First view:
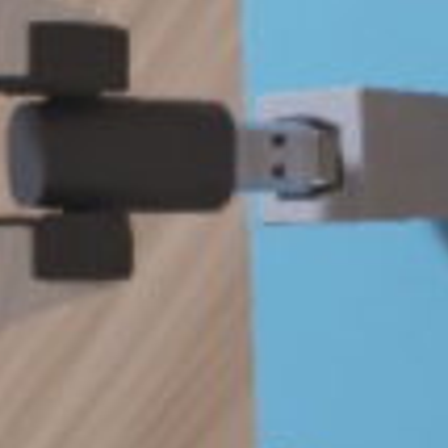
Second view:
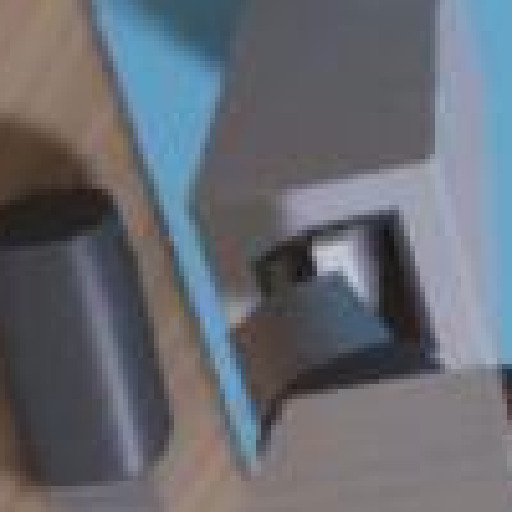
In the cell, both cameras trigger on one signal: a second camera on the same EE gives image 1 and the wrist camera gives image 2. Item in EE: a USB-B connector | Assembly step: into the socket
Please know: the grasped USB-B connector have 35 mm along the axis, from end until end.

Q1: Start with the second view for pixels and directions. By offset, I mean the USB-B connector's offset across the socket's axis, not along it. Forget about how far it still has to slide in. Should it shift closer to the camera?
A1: Yes

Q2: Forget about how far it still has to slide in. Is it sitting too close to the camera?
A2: No

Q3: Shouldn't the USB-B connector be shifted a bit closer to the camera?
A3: Yes

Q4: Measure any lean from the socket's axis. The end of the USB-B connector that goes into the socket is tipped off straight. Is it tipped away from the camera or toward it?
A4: away

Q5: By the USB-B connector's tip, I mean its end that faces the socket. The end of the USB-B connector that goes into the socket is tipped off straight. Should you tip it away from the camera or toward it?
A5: toward

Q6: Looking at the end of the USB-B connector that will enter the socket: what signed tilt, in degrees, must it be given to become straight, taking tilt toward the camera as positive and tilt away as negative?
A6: 7°

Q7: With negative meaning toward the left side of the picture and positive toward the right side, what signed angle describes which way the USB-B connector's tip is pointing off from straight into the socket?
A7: -21°

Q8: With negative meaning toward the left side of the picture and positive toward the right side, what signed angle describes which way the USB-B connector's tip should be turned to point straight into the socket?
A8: +21°

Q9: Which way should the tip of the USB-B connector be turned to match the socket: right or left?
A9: Right

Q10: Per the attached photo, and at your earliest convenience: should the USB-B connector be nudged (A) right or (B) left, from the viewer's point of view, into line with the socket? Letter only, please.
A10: A

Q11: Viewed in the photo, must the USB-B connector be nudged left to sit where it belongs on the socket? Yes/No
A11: No
